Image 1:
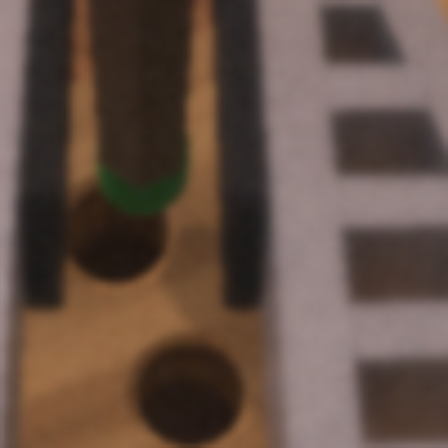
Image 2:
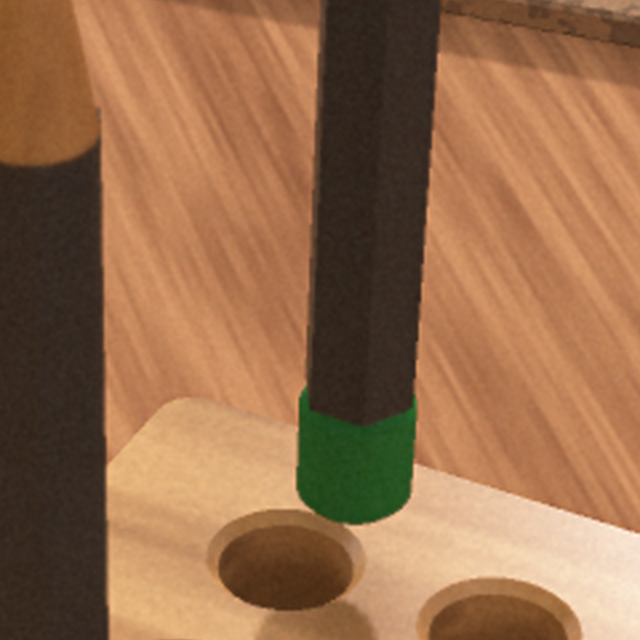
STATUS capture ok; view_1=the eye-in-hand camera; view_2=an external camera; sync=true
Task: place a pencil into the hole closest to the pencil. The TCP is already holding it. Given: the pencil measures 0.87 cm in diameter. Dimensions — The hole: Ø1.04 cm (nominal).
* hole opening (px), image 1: [116, 230]
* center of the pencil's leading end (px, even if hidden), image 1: [143, 173]
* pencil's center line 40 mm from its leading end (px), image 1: [143, 36]
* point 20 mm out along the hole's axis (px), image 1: [113, 176]
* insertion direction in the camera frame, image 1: [0.00, 0.44, 0.90]
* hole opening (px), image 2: [286, 558]
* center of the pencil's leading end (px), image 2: [353, 497]
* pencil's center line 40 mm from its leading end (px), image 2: [378, 24]
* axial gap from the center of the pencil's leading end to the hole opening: 6 mm
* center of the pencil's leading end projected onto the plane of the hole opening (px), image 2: [350, 554]
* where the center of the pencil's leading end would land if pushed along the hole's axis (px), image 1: [143, 188]
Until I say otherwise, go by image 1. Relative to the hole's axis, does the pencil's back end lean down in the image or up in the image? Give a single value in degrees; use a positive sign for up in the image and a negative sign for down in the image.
0
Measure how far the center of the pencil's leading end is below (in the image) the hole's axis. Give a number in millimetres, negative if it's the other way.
-4
